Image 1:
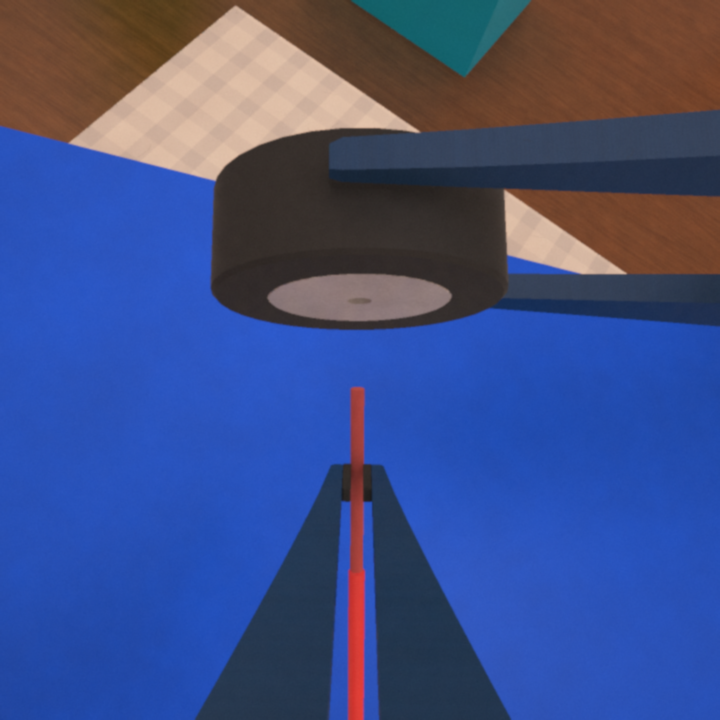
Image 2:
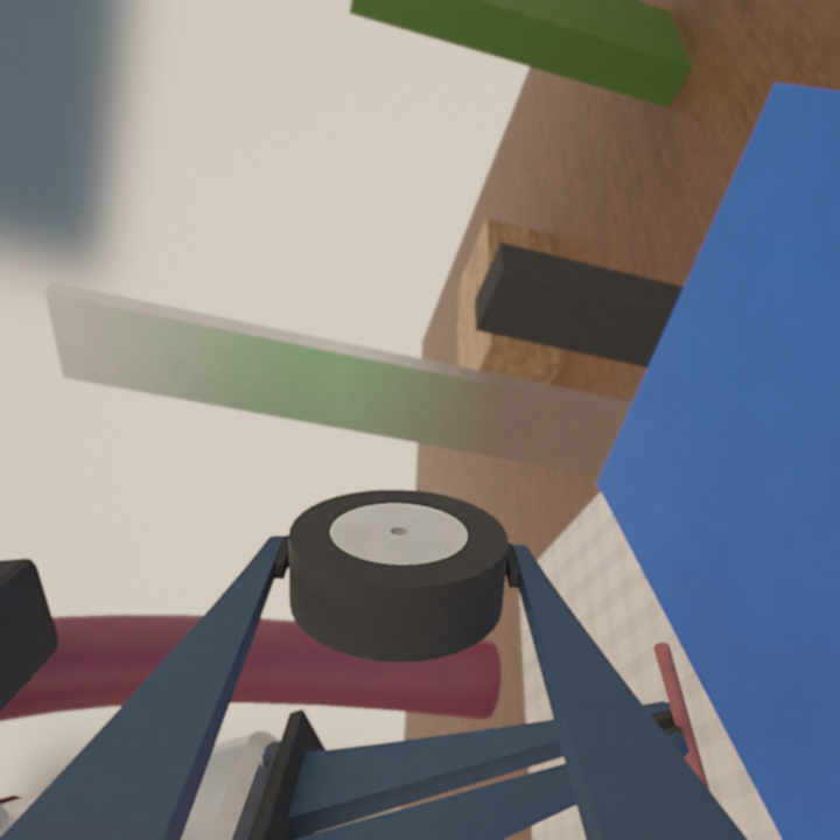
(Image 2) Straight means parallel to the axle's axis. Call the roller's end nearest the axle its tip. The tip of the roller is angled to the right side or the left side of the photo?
It is angled to the left side.
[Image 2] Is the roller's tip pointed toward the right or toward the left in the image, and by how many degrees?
Toward the left, 21°
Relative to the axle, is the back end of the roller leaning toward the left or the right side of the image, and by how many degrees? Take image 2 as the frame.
Toward the right side, 21 degrees
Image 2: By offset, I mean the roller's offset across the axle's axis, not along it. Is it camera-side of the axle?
No.
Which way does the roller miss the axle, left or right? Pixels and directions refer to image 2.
left
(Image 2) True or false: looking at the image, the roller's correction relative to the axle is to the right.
True
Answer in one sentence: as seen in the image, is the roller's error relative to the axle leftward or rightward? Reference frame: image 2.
Its error is leftward.
